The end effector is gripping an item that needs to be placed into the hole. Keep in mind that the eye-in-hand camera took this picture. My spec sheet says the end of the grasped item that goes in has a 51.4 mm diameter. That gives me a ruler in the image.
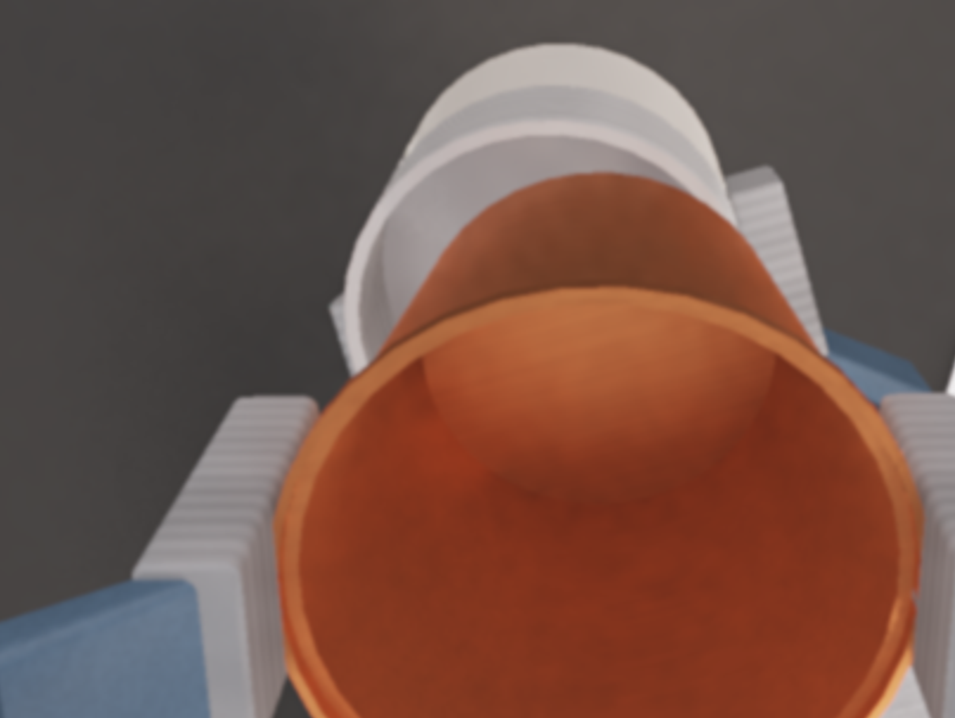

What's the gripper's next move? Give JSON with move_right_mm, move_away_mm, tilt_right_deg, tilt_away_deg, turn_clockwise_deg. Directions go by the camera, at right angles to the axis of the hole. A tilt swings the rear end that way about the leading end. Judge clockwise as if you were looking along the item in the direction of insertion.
{"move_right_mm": -7.2, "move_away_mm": 1.6, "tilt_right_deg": 0, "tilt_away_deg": -1, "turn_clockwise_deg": 0}
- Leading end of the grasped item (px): [599, 346]
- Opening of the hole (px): [551, 319]
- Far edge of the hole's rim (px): [544, 489]
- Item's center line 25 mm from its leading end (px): [600, 438]
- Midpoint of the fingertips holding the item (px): [600, 479]
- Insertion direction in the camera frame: [-0.02, -0.28, 0.96]
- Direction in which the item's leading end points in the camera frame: [-0.02, -0.29, 0.96]
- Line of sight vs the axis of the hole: 24 degrees
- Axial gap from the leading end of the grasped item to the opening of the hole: 11.8 mm
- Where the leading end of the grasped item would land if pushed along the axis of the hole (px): [599, 311]
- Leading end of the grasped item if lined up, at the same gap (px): [548, 354]
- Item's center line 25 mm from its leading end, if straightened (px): [599, 435]
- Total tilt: 1 degree
